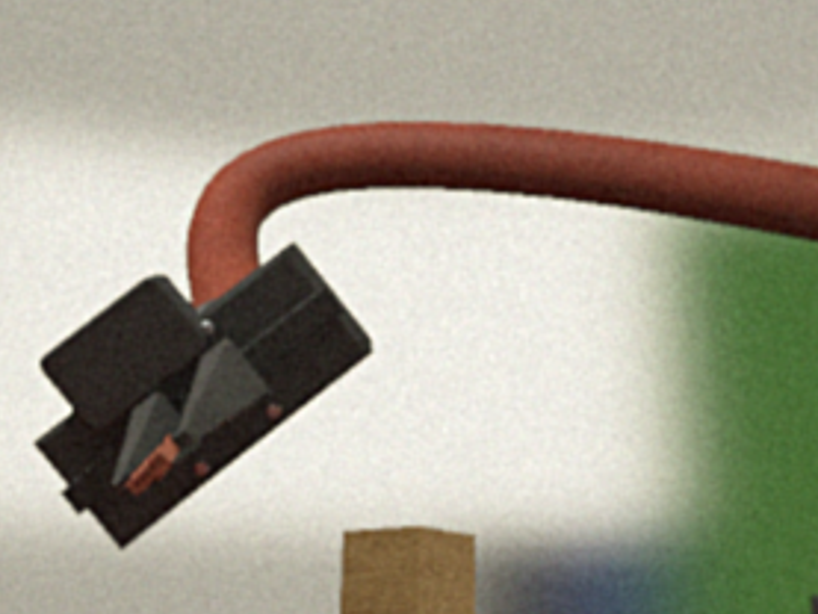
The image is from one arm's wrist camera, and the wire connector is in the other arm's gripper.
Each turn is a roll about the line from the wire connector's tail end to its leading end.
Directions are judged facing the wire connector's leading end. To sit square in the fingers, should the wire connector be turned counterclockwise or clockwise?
clockwise
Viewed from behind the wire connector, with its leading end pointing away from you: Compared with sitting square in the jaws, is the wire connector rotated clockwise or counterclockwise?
clockwise
